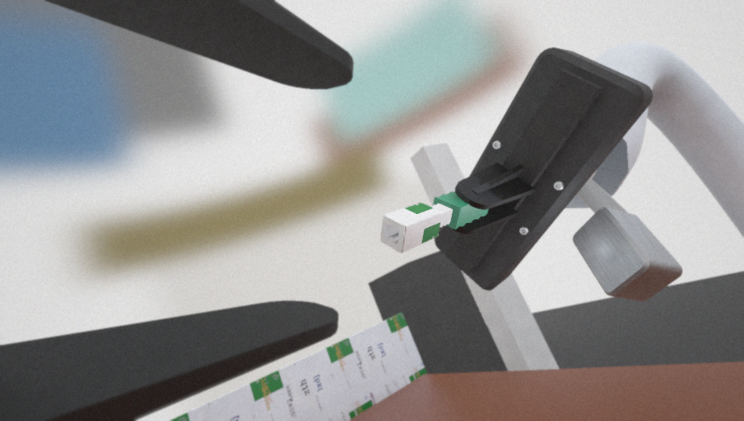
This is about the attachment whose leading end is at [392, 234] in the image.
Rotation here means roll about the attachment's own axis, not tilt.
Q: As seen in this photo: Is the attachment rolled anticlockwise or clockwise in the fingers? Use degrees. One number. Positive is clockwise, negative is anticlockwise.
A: -17
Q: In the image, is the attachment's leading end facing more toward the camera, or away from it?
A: toward
